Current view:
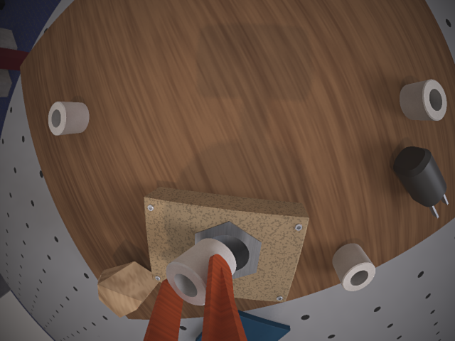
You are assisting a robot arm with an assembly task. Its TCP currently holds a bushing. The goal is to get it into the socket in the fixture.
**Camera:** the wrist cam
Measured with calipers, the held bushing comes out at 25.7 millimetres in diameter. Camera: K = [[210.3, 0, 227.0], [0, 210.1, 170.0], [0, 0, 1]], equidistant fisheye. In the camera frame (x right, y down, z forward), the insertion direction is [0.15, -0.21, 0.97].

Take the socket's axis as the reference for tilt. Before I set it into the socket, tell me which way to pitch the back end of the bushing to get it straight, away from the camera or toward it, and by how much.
Toward the camera by 6°
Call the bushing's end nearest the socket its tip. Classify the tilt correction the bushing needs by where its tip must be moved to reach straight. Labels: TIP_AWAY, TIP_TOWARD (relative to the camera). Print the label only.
TIP_AWAY
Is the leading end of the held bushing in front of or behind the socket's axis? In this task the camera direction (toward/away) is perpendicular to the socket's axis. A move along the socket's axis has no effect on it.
In front
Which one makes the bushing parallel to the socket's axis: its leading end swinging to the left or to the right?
Left
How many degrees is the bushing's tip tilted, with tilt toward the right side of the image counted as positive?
20°
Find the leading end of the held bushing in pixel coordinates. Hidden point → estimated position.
x=215, y=258
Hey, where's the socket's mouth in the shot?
x=226, y=254
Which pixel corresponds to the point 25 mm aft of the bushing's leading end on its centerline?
x=186, y=284
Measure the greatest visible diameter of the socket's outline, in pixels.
46 px
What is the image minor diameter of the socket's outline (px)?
36 px
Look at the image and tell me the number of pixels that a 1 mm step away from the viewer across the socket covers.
1.3
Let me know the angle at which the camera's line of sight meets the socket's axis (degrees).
36°
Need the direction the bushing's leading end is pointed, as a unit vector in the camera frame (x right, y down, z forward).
[0.49, -0.19, 0.85]
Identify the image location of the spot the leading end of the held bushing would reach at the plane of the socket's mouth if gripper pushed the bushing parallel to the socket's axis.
x=218, y=248
